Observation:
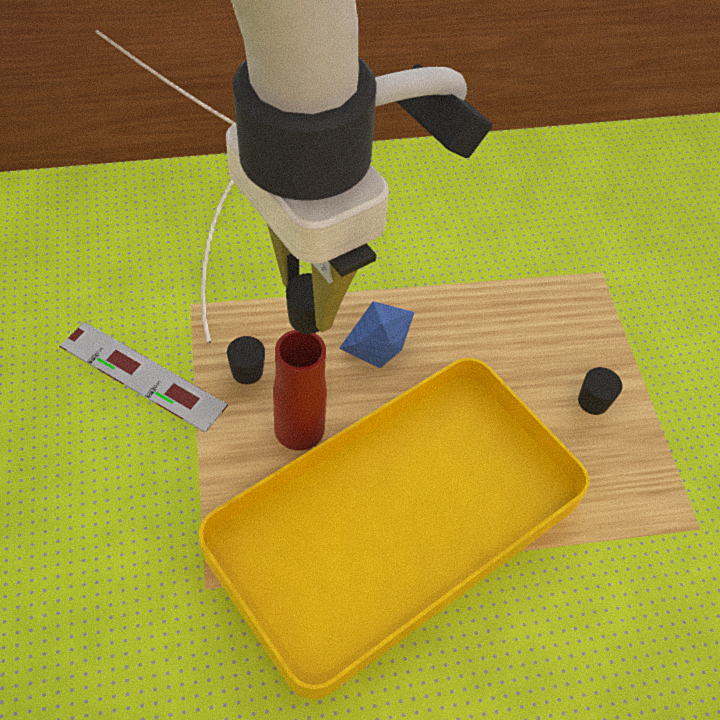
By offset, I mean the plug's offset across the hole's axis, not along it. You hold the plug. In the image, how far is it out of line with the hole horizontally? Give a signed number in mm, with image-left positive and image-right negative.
-4 mm
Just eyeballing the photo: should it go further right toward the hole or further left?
It should go further left.
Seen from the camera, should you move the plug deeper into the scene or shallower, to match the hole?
Shallower
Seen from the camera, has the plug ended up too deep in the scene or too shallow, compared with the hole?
Too deep
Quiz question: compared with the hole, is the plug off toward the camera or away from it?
Away from it
